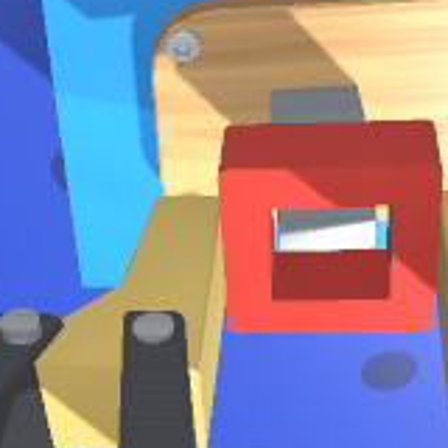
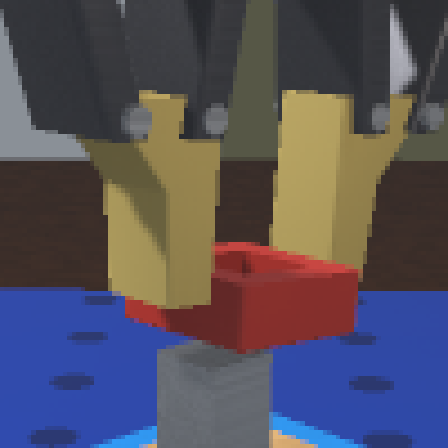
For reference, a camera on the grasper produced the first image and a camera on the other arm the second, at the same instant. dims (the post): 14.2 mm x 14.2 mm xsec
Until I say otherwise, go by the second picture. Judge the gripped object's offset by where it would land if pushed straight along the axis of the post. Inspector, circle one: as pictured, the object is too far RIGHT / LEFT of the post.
Right
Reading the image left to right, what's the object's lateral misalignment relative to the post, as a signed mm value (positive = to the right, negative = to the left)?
+4.3 mm
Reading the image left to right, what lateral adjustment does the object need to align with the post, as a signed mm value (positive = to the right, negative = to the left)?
-4.3 mm
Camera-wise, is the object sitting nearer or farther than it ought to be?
nearer
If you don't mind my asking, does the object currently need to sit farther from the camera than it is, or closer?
farther
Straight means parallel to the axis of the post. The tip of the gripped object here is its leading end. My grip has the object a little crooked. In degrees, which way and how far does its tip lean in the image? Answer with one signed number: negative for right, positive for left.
4°
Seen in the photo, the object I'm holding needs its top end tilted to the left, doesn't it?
Yes
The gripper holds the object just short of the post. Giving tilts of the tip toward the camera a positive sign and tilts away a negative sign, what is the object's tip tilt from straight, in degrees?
+4°
